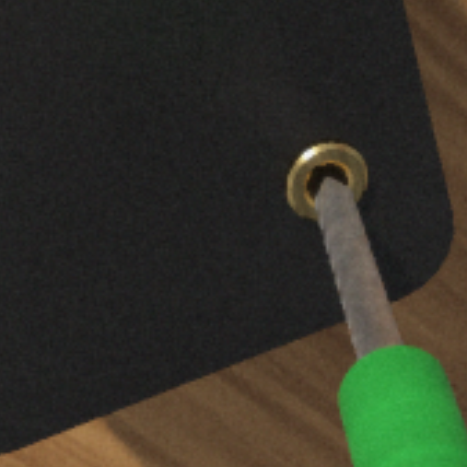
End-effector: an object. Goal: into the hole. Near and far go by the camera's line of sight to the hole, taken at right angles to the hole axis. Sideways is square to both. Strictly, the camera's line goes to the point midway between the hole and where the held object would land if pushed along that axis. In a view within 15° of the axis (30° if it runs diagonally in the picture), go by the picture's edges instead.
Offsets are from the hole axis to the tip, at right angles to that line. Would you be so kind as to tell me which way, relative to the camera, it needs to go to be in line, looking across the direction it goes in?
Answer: Away from the camera
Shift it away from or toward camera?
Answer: Away
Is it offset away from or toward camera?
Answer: Toward
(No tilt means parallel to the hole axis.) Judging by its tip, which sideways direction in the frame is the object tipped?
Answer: Right
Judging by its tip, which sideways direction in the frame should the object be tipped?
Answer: Left
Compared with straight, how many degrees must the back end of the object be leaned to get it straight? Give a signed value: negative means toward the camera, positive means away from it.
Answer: +4°
